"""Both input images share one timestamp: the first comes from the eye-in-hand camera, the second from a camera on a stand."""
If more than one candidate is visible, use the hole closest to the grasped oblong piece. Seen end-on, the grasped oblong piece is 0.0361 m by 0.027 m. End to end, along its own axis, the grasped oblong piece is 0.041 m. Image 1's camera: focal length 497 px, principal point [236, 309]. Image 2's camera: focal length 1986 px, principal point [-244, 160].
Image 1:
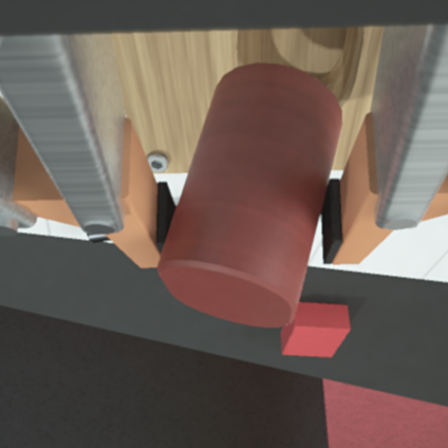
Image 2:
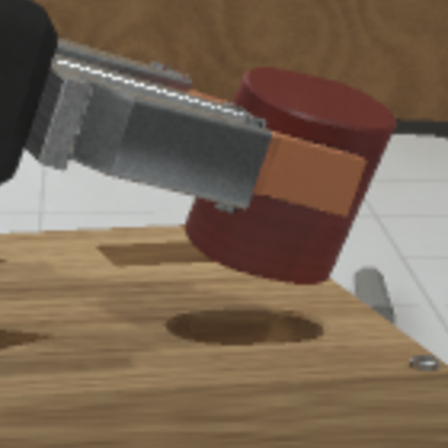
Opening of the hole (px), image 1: [295, 64]
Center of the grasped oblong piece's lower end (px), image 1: [278, 122]
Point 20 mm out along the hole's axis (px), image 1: [301, 121]
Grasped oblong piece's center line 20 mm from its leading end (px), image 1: [254, 204]
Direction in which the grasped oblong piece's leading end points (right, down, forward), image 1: [0.26, -0.94, 0.23]
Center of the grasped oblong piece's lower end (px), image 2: [256, 252]
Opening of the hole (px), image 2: [246, 326]
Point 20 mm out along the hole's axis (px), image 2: [248, 245]
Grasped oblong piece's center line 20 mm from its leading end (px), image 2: [286, 178]
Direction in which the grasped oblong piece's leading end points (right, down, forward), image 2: [-0.24, 0.87, 0.43]
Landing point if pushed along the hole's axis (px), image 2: [255, 331]
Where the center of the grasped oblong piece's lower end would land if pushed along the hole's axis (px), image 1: [275, 66]
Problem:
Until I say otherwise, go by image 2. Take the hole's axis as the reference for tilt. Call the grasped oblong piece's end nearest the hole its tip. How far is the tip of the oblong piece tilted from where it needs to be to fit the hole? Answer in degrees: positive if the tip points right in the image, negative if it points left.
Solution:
-19°
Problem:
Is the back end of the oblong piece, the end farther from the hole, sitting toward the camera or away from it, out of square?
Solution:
Toward the camera
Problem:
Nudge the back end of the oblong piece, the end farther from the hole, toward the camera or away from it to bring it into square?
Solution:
Away from it
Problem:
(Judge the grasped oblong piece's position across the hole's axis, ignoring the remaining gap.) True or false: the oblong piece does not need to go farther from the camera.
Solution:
False
